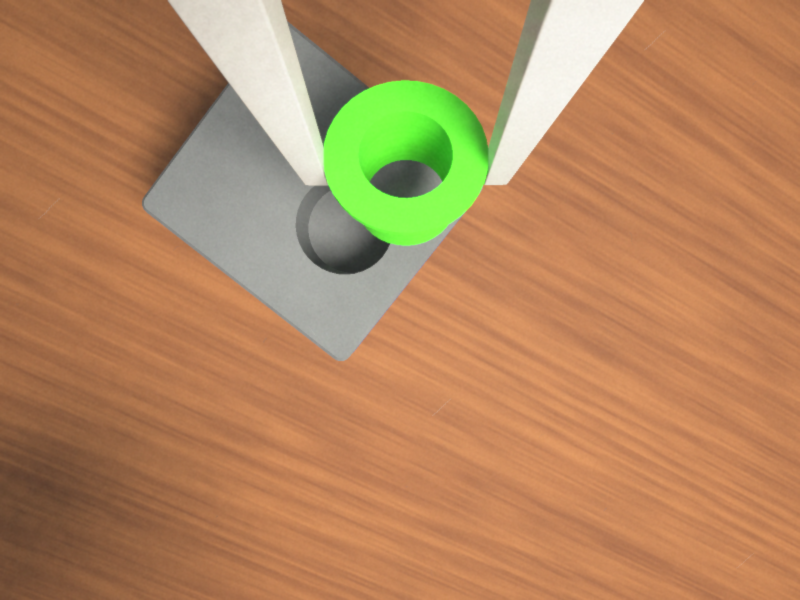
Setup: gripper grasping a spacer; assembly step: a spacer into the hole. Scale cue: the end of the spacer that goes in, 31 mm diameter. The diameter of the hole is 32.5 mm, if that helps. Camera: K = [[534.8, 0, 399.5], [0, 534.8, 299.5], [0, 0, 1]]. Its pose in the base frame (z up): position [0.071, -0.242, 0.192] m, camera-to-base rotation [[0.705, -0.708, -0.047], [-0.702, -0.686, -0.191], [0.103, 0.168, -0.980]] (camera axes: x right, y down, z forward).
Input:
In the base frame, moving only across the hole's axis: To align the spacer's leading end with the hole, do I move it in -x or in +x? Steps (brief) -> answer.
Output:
Move right ≈ -20.2 mm, along [0.70, -0.70, 0.11]
Move down in the image ≈ 7.8 mm, along [-0.71, -0.70, 0.09]
x: -20.2 × 0.7 + 7.8 × -0.71 = -19.7 mm
Answer: -x

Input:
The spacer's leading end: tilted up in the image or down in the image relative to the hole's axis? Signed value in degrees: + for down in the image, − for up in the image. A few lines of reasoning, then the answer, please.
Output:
Leading end at (405, 196)
20 mm back along its center line: (405, 165)
If it were straight, that would be at (406, 187)
The difference has a component of 22.7 px up in the image
At about 3.85 px/mm, that's 22.7 / 3.85 = 5.9 mm
Its back end leans asin(5.9 / 20) = 17° that way, so its leading end points down in the image
Answer: 17

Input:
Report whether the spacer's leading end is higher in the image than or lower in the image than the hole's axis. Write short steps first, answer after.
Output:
Leading end at (405, 196), hole at (344, 225)
Gap along the axis ≈ 15.3 mm
Pushed straight in, it lands at (405, 201)
Its miss has a component of 23.9 px up in the image
Scale that way ≈ 3.06 px/mm
Offset = 23.9 / 3.06 = 7.8 mm
Answer: higher

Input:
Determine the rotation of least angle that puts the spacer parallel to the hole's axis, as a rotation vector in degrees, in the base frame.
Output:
[12, -12, 2]

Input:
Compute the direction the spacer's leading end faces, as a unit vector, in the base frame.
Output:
[-0.19, -0.34, -0.92]

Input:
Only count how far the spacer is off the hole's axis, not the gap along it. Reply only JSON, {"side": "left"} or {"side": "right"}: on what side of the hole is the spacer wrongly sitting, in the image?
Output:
{"side": "right"}

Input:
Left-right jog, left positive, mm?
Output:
20.2 mm

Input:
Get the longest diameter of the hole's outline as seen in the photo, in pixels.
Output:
99

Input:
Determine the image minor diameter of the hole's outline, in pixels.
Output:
97

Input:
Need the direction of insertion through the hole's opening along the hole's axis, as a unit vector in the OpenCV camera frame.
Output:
[0.01, -0.08, 1.00]

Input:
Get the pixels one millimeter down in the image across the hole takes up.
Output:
3.1

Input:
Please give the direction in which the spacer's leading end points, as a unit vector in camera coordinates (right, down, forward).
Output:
[0.01, 0.22, 0.98]
